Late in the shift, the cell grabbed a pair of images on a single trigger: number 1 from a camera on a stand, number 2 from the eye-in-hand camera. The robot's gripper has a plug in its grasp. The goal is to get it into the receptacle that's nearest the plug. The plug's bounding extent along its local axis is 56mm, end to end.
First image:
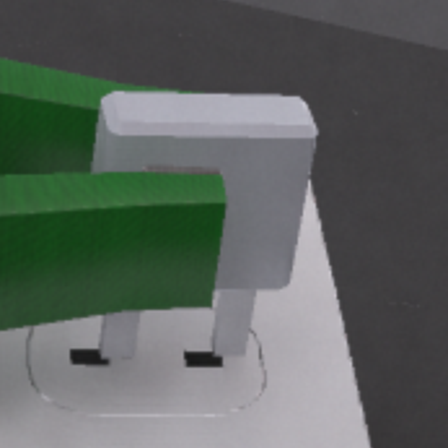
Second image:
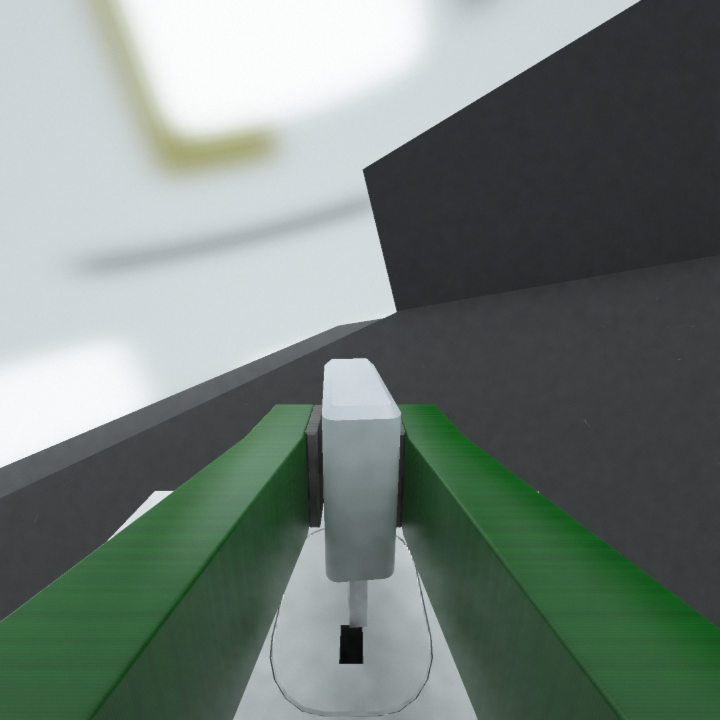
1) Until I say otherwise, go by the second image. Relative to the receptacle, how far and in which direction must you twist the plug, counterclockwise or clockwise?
Twist it 5° clockwise.
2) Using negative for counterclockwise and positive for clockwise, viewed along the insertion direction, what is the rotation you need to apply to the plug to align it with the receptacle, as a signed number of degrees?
+5°
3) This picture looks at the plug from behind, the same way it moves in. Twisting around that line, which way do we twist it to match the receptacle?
Clockwise.
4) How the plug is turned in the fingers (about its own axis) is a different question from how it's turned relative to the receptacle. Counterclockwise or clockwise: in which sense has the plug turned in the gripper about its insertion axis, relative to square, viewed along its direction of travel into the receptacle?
Counterclockwise
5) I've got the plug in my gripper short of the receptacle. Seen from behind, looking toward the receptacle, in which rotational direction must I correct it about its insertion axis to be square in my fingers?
Clockwise
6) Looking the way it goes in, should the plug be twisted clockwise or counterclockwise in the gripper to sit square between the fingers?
It should be twisted clockwise in the gripper.
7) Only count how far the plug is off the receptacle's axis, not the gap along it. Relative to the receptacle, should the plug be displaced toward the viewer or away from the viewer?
Toward the viewer
